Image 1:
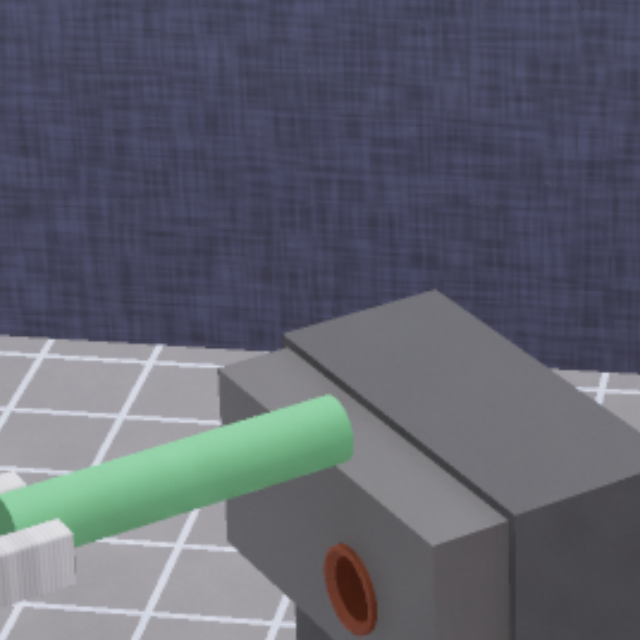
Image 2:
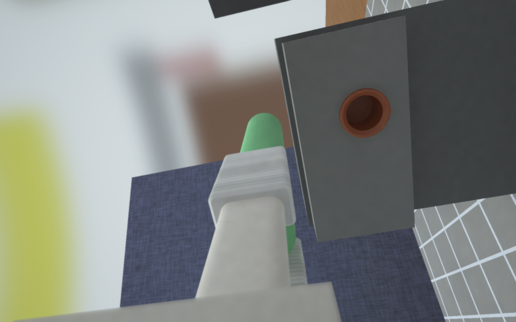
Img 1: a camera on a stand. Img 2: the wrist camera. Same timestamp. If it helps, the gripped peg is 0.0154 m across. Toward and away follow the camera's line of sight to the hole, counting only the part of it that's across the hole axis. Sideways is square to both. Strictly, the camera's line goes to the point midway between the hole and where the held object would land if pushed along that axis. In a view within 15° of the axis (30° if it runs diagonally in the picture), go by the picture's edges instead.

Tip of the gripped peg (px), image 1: [336, 428]
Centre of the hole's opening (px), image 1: [346, 591]
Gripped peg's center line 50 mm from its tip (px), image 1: [133, 491]
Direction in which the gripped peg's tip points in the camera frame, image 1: [0.86, -0.24, 0.45]
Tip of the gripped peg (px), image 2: [264, 130]
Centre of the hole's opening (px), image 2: [365, 114]
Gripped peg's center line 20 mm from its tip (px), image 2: [263, 144]
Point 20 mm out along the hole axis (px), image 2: [380, 125]
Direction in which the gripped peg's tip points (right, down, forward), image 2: [0.04, -0.36, 0.93]
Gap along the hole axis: 2.3 mm
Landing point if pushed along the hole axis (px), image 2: [264, 128]
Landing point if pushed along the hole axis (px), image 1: [345, 425]
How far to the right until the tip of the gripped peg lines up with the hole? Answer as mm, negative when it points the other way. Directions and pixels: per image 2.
41.0
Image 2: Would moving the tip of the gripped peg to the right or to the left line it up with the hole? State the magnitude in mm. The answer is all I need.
Right, 41.0 mm
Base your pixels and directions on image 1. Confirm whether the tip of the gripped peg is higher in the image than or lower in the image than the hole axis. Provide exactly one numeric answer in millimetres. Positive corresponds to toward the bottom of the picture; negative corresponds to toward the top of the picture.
-35.4
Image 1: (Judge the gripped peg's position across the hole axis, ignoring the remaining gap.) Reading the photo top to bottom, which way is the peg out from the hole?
Toward the top
